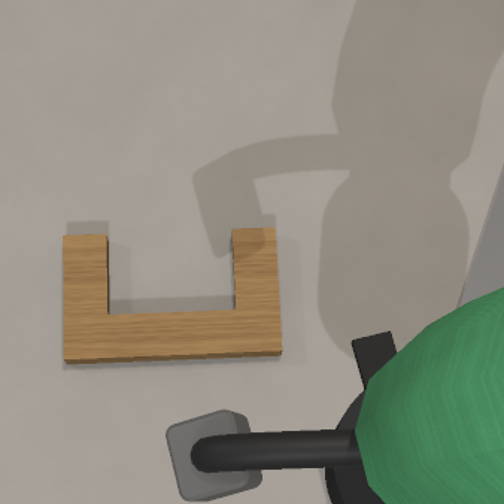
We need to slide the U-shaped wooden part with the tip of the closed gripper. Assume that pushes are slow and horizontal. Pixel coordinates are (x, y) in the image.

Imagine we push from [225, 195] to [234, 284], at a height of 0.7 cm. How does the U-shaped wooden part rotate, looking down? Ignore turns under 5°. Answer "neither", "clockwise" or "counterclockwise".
clockwise
